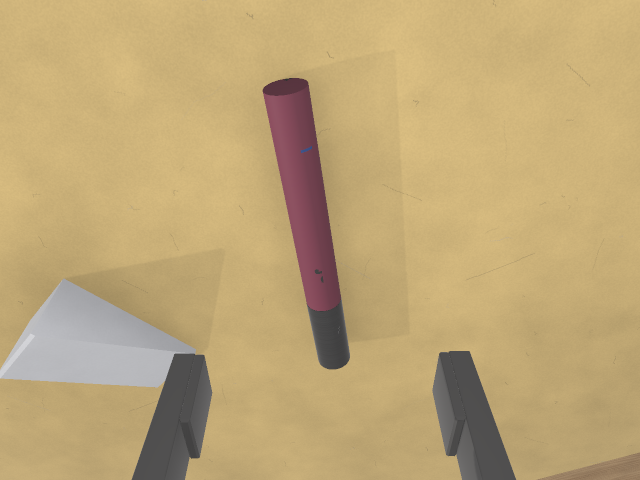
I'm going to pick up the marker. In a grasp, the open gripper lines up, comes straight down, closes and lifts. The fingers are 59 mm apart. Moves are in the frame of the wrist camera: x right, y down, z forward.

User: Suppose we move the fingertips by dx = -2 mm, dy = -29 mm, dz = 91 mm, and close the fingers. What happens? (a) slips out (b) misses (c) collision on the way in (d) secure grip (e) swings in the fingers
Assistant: d

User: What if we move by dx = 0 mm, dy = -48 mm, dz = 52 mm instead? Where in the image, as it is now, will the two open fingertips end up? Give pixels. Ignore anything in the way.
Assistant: [239, 201] and [403, 200]

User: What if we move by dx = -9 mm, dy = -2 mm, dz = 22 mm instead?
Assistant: [193, 348] and [389, 346]

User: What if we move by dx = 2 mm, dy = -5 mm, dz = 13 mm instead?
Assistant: [225, 344] and [432, 342]
